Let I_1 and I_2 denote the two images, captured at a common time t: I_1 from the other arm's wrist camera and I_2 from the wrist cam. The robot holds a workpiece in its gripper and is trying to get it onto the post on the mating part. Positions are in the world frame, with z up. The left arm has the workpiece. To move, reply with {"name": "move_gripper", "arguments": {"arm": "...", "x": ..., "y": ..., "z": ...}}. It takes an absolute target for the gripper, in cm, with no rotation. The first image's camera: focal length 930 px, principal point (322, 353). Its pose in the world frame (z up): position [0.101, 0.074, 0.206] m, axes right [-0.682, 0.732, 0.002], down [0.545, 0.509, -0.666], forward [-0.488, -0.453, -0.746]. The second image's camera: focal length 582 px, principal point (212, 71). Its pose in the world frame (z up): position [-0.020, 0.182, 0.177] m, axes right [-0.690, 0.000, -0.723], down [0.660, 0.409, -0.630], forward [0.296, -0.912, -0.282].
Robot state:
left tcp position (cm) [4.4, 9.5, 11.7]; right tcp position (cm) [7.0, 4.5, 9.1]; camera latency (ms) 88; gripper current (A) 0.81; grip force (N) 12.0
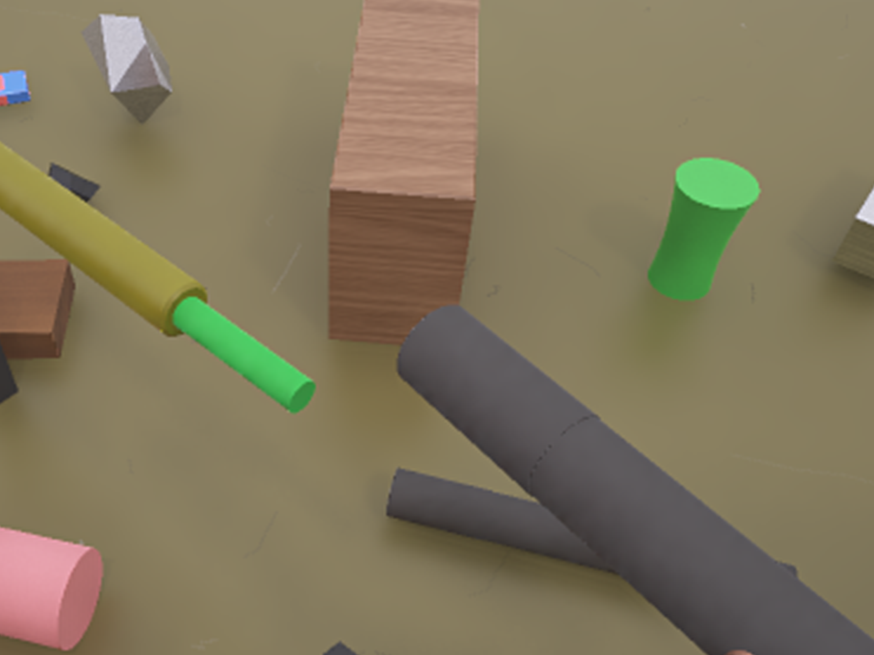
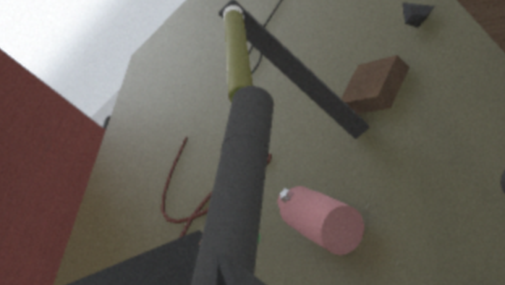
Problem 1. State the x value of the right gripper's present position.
7.0 cm
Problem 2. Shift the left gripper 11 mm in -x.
{"name": "move_gripper", "arguments": {"arm": "left", "x": 3.3, "y": 9.5, "z": 11.7}}
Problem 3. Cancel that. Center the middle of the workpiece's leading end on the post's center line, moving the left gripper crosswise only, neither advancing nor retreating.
{"name": "move_gripper", "arguments": {"arm": "left", "x": 5.7, "y": 9.5, "z": 10.7}}
